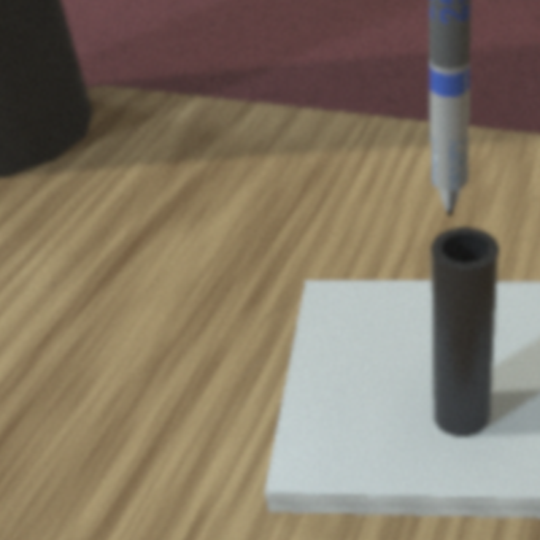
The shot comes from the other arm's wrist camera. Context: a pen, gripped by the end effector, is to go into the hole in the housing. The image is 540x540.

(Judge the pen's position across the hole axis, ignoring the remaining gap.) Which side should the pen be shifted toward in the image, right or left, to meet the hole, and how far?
Right, 3 mm
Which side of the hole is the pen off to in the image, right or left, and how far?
Left, 3 mm
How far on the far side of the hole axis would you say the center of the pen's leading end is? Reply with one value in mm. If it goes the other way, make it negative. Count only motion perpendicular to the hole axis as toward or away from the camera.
+2
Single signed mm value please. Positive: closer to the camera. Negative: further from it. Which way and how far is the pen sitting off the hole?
-2
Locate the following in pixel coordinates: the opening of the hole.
(464, 247)
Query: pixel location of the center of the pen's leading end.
(450, 215)
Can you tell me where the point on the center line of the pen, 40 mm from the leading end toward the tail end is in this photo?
(450, 57)
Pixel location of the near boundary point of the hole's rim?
(464, 262)
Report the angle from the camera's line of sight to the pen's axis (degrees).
50°
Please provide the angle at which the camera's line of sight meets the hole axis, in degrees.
51°
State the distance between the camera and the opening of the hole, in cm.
20.5 cm
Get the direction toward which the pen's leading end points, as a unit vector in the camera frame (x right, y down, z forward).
[0.04, 0.71, 0.70]
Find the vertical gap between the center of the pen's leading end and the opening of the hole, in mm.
8 mm
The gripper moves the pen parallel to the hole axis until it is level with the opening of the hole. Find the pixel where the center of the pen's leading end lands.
(449, 243)
